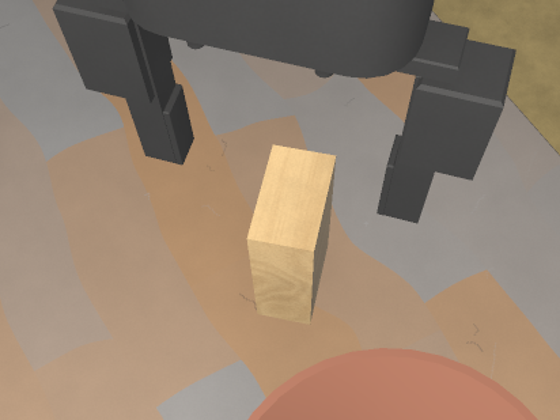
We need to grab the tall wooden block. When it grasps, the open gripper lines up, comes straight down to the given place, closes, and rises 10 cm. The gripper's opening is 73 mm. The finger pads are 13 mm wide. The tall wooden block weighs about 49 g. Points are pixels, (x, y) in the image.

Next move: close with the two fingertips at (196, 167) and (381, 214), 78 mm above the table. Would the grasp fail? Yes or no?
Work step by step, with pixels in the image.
Way in: clear.
Between the pads: nothing. They close 3 mm short of it.
Answer: Yes
